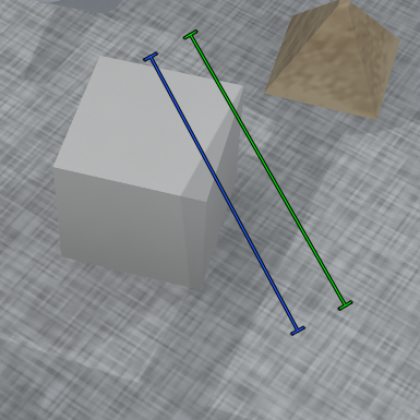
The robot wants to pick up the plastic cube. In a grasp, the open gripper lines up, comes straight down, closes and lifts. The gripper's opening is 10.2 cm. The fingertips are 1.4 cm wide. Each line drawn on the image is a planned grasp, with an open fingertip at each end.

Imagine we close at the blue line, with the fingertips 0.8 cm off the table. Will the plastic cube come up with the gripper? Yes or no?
No
